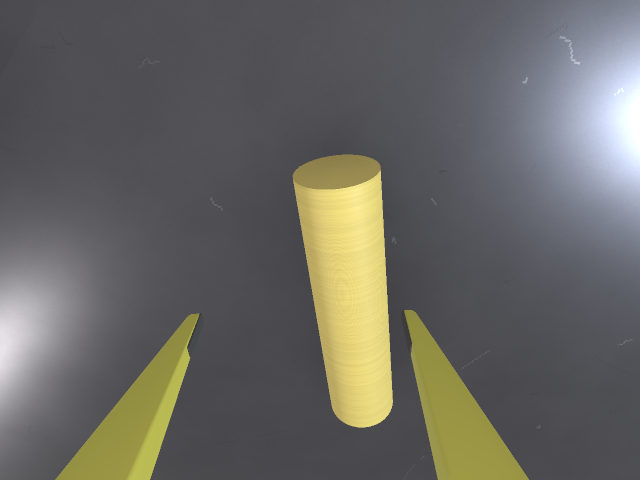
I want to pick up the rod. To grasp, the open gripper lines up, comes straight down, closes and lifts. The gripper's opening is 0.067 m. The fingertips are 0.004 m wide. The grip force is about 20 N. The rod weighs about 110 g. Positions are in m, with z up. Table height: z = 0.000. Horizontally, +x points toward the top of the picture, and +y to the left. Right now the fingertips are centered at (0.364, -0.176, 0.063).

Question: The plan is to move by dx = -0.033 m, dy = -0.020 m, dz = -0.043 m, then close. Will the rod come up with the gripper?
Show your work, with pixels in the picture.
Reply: Open fingertips: (278, 309) and (422, 306)
Their height above the table: 0.019 m
Way in: clear.
The fingers overlap it by 0.015 m from their tips.
Width at the pads: 0.033 m
Once gripped, the pads press on it about 5° from head-on.
Weight: about 110 g
Center of mass: (351, 305), 0.001 m horizontally from the middle of where it's gripped
The pads can hold that.
Answer: Yes

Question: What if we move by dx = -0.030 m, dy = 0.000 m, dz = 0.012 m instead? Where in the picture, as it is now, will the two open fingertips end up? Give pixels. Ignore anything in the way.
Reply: (206, 404) and (398, 402)
